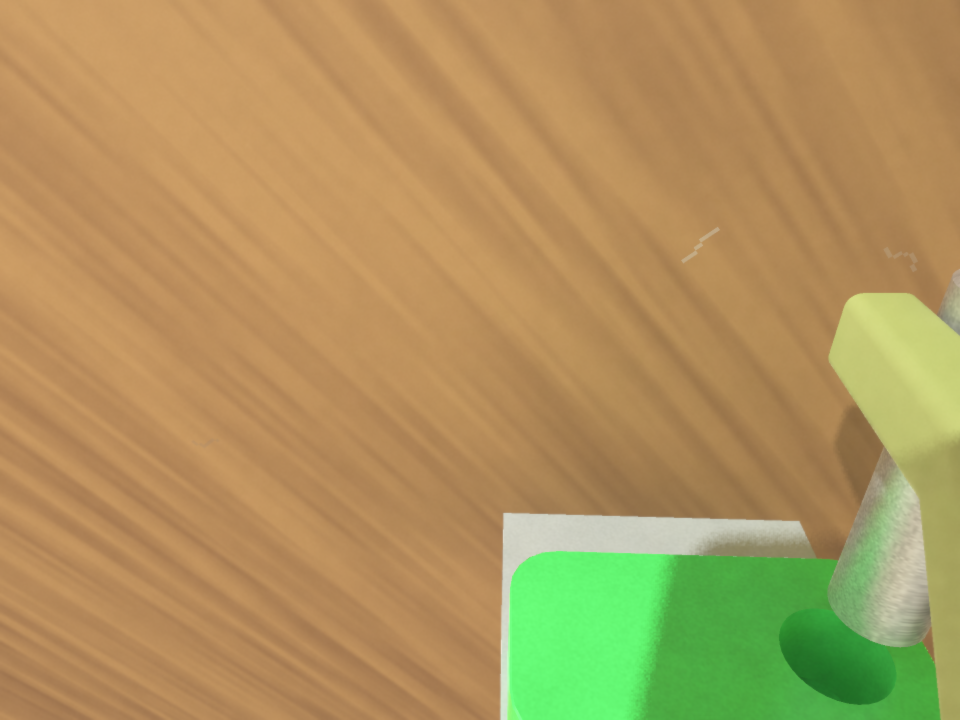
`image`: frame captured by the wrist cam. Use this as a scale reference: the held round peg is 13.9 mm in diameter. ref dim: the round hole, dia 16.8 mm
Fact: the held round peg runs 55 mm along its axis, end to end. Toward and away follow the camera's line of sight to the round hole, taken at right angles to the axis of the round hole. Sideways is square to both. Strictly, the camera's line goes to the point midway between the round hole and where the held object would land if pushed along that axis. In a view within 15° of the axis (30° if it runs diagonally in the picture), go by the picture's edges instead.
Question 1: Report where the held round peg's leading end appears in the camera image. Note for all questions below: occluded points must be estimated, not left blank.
(874, 612)
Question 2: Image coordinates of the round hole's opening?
(836, 653)
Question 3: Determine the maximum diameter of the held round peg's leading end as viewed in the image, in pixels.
91
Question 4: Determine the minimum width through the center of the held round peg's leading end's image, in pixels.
52
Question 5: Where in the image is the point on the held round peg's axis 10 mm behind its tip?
(895, 566)
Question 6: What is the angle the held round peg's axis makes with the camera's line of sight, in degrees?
47
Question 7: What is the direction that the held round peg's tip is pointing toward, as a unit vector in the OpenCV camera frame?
[-0.01, 0.85, 0.52]
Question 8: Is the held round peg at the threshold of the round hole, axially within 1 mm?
no
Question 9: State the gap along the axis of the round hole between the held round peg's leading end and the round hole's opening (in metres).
0.0075
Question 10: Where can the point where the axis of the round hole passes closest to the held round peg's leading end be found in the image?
(849, 622)
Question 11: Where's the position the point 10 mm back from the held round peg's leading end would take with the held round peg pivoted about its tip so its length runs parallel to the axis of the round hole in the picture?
(895, 567)
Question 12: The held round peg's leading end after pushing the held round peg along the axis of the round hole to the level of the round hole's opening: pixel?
(860, 642)
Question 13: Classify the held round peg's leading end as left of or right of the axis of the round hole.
right
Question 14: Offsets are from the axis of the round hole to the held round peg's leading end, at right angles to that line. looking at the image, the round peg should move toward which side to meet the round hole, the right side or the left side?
the left side
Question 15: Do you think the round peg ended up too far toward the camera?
No
